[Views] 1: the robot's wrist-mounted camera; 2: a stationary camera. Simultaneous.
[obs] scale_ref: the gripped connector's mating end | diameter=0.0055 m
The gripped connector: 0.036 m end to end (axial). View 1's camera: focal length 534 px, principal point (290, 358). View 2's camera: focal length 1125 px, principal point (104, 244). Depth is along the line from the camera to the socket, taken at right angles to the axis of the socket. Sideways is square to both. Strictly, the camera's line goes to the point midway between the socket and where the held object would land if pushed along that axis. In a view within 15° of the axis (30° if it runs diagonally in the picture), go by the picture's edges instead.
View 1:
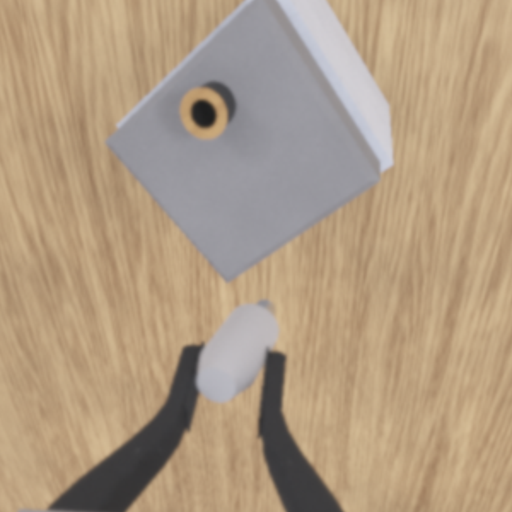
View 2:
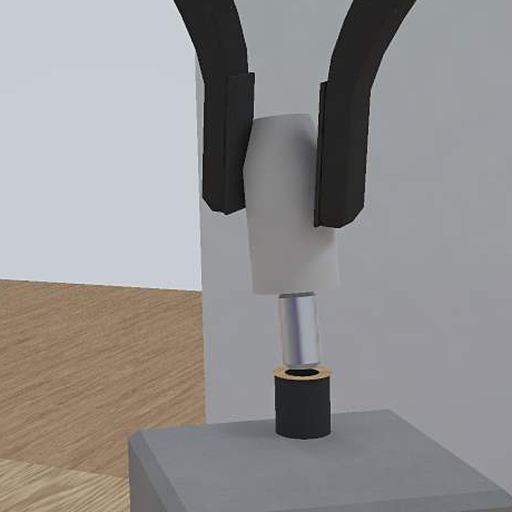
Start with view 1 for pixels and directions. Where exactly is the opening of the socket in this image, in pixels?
(203, 114)
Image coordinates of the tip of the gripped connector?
(266, 308)
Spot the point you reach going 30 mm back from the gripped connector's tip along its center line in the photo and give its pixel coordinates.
(225, 370)
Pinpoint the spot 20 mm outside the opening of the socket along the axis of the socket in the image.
(176, 136)
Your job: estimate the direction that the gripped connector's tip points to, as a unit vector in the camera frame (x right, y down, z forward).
[0.23, -0.50, 0.84]
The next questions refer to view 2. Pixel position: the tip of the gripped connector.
(302, 367)
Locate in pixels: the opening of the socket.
(301, 372)
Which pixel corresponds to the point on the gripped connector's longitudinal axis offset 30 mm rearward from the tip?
(285, 156)
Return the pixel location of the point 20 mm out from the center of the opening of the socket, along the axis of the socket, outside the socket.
(300, 263)
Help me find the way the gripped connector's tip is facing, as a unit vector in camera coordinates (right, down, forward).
[0.09, 1.00, 0.01]
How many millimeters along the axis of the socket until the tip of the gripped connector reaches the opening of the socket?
12 mm
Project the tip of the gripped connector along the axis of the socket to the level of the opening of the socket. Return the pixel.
(304, 450)
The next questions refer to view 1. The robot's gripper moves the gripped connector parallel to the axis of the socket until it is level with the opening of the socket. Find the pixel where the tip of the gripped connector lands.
(273, 285)
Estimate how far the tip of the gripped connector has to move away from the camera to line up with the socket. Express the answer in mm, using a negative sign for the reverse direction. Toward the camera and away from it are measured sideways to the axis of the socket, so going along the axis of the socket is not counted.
-28
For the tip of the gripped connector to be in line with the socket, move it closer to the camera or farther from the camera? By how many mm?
Closer, 28 mm
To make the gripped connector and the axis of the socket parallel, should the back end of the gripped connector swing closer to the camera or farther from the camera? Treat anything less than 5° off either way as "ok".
ok
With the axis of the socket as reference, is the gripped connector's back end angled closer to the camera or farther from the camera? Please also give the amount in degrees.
Closer, 1.3°
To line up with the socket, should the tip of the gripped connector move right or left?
Left
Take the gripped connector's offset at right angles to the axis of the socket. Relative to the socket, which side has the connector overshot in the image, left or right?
Right
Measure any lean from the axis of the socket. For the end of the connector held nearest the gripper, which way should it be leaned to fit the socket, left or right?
right
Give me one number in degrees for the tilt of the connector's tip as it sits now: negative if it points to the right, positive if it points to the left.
-7.6°
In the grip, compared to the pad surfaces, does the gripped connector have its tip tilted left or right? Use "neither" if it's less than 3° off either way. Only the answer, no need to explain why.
Right
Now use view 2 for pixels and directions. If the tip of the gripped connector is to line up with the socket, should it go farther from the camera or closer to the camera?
Farther
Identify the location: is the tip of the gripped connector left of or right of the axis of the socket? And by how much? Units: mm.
0 mm
